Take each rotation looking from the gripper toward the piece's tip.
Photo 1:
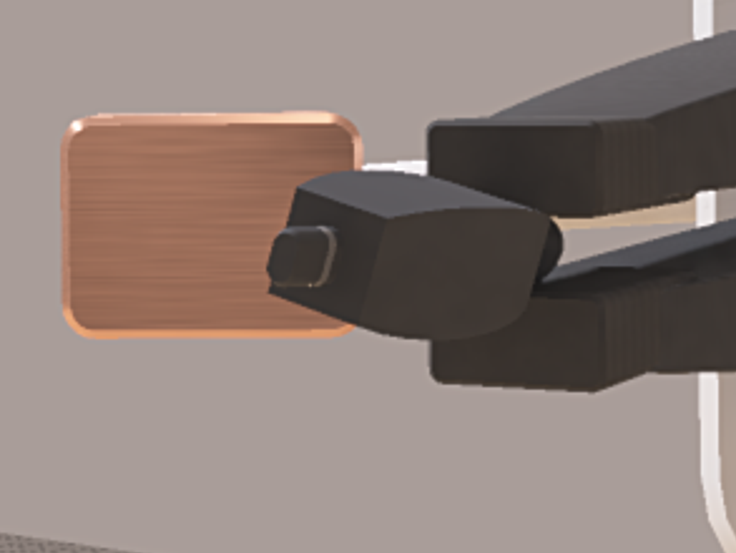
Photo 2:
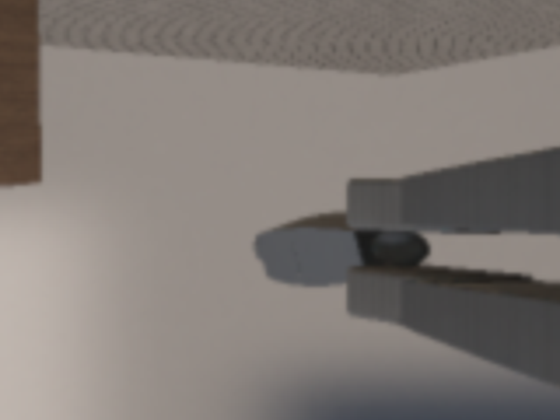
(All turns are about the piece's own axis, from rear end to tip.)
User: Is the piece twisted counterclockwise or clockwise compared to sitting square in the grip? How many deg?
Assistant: 16.2° counterclockwise
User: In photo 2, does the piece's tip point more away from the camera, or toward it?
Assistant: Away
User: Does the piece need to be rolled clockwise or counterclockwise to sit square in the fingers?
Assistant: Clockwise
